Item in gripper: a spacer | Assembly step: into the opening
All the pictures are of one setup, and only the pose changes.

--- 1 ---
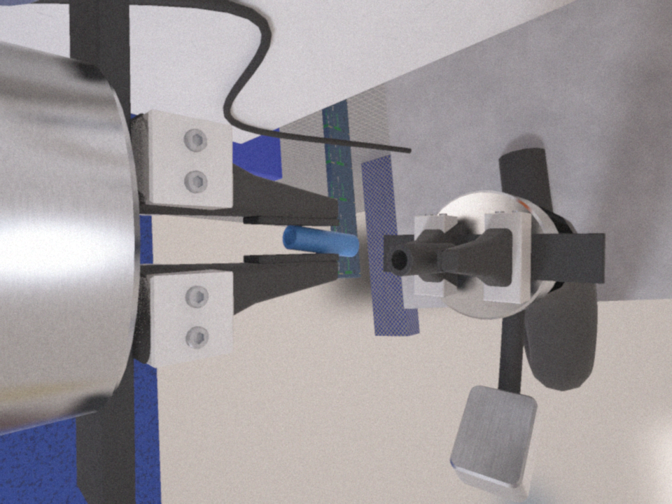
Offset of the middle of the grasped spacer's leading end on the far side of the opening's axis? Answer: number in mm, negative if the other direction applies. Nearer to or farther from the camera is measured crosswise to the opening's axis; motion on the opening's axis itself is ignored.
-3.2

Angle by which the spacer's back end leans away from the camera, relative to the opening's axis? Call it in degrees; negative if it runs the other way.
1

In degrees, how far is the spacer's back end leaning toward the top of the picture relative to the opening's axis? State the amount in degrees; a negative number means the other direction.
7

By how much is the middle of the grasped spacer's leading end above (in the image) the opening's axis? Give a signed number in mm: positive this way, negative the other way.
5.7

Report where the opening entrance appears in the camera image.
(399, 260)

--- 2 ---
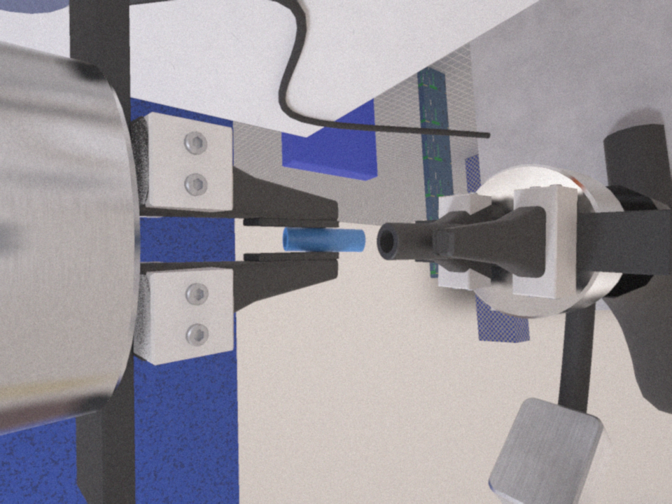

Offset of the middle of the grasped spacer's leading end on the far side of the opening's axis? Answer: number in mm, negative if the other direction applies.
1.4

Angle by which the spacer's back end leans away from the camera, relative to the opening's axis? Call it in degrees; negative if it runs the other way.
9

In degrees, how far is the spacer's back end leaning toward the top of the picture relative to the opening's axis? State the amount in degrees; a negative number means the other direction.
1

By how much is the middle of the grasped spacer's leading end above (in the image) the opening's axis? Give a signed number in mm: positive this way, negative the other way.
0.2

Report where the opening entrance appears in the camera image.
(386, 241)

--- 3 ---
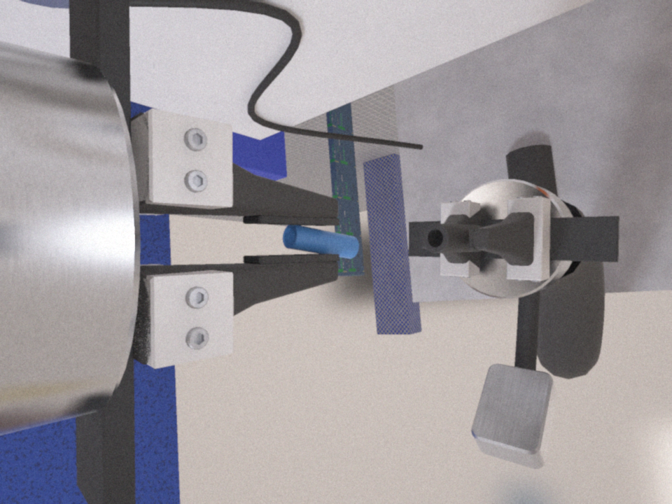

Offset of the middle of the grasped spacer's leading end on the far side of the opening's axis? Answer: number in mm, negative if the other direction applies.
-3.9

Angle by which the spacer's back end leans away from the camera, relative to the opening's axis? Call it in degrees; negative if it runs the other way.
1

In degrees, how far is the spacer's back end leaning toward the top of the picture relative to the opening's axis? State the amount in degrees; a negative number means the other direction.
8

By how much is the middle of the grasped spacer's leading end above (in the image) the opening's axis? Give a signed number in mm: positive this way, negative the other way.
-3.4

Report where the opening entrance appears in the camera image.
(435, 238)

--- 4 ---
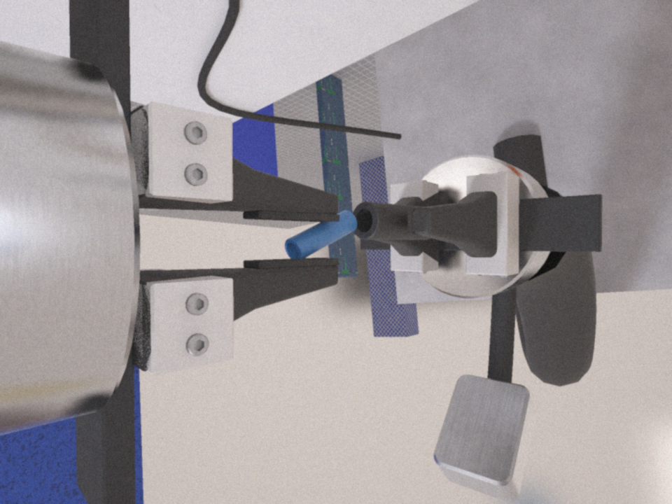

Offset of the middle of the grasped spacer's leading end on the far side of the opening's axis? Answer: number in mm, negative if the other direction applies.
3.4

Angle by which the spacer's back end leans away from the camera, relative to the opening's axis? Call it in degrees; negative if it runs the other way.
-2

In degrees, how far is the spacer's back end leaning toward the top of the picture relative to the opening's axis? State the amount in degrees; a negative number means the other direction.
-22

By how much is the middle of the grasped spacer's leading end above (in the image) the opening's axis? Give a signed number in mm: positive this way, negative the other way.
-0.3

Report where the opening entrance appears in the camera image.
(363, 220)

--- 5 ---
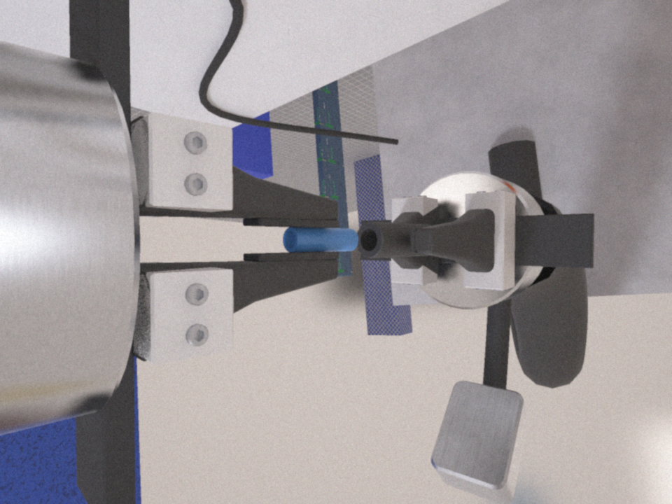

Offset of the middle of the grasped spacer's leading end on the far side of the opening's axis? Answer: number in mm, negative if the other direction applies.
0.0

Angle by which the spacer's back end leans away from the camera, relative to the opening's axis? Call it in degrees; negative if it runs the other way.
0

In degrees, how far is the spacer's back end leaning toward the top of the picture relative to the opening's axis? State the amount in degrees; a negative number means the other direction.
0

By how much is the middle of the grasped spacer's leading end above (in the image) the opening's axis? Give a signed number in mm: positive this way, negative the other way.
0.1

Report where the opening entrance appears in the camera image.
(368, 240)
